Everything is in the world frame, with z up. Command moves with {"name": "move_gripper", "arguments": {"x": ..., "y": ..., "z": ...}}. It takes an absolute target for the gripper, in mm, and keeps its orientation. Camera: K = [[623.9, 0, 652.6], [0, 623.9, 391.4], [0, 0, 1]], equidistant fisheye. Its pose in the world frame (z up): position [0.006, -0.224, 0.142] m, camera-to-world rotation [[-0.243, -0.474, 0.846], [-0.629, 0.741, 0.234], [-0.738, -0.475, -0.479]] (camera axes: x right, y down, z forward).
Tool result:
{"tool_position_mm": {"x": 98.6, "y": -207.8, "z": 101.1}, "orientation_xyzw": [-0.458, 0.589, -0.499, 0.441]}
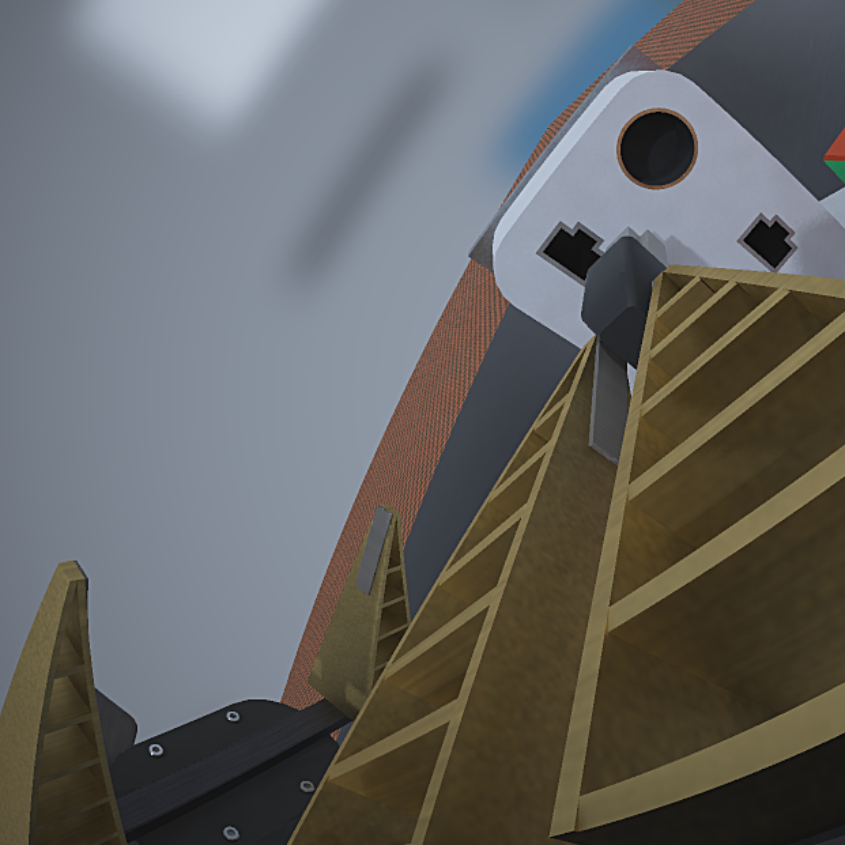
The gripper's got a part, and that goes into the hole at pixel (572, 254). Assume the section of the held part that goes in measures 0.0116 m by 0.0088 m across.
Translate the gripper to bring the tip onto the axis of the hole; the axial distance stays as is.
{"name": "move_gripper", "arguments": {"x": 98.6, "y": -198.2, "z": 108.7}}
